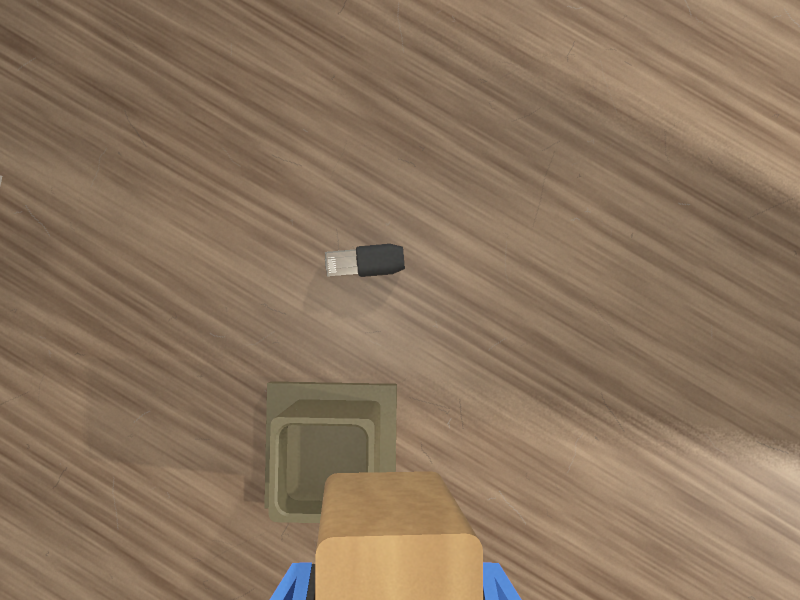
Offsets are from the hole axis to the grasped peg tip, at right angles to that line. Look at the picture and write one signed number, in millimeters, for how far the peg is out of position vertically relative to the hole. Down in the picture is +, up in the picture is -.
-5 mm
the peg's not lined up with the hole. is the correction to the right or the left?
to the left
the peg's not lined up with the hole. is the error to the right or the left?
to the right
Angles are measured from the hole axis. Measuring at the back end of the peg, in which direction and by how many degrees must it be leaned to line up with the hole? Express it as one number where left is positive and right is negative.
+6°
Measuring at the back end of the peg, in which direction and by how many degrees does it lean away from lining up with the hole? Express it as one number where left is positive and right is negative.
-6°
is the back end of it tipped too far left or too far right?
right
